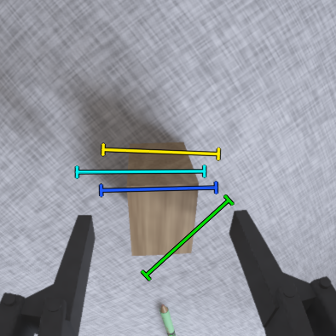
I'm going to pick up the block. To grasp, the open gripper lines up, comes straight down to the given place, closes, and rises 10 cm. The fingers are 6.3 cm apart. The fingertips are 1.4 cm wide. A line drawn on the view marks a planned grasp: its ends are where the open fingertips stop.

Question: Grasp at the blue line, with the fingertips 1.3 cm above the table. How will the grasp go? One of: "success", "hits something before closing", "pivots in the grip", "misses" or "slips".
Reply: success
